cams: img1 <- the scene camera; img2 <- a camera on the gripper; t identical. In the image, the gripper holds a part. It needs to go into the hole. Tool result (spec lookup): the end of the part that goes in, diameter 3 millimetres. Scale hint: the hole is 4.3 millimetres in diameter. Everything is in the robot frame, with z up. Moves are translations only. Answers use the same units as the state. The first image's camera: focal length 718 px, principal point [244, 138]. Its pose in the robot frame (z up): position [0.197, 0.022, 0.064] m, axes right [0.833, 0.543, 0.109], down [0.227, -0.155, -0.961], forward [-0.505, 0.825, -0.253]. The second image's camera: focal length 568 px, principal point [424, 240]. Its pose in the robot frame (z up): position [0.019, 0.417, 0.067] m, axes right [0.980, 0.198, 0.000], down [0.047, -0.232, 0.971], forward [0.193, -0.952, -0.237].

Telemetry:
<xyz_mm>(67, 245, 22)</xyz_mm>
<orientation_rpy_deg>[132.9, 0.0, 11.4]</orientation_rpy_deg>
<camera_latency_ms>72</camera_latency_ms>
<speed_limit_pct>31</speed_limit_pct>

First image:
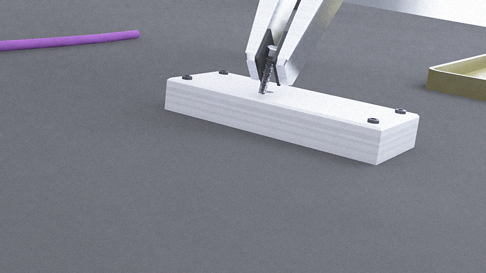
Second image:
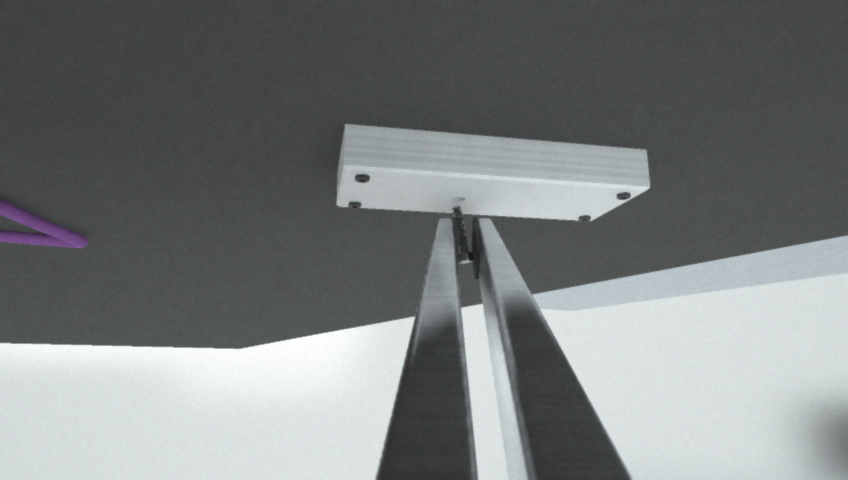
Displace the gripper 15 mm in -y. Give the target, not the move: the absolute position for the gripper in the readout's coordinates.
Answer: (67, 230, 22)
